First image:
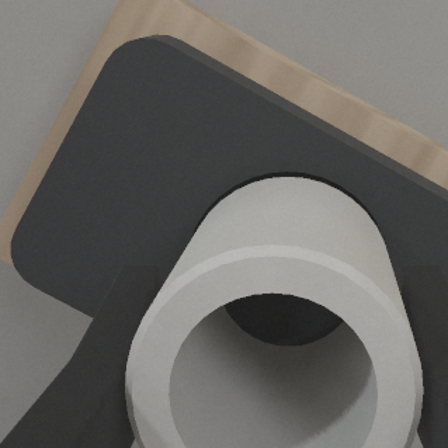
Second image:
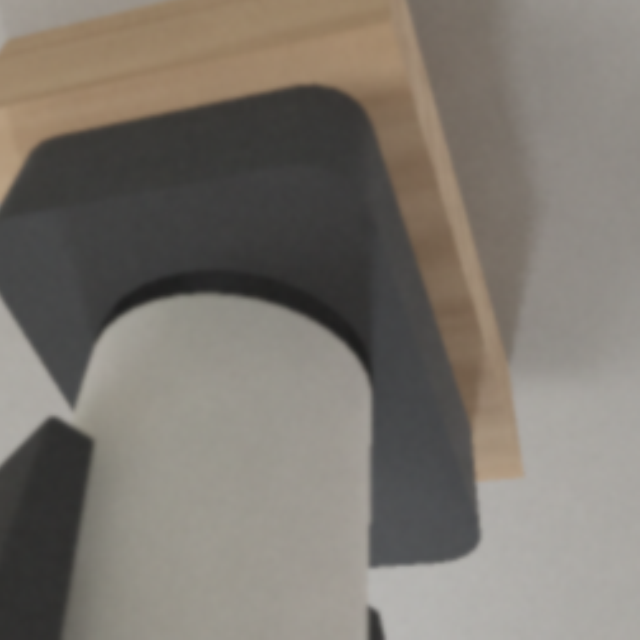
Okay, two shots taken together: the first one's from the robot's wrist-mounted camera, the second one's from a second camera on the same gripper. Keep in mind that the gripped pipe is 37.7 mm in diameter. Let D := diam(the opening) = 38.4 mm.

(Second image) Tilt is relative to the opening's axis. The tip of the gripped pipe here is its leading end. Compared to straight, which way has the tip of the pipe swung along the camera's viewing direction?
Toward the camera
